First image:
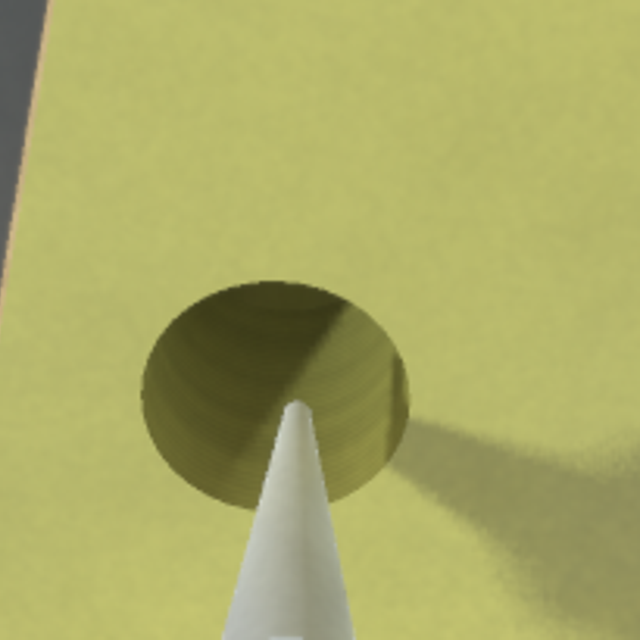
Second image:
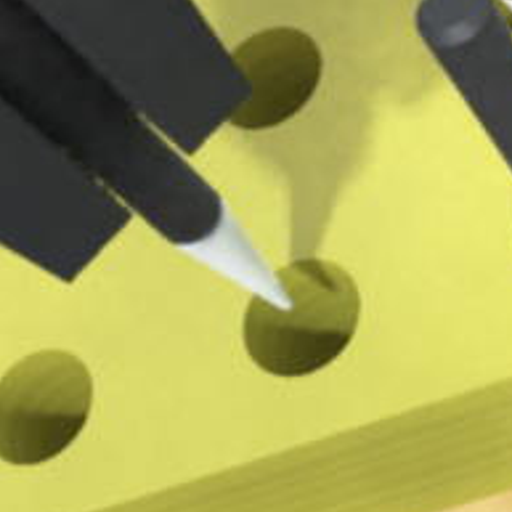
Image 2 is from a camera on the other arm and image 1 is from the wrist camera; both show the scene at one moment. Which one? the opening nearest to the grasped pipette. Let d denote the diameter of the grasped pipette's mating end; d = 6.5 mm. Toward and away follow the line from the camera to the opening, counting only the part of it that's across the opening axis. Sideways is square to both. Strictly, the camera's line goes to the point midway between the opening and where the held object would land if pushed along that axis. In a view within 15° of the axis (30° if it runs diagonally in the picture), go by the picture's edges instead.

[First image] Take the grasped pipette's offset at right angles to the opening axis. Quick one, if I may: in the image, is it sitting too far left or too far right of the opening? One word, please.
right
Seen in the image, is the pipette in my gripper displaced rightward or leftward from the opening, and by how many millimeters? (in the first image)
Rightward, 1 mm
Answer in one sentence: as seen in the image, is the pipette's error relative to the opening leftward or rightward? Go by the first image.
Its error is rightward.
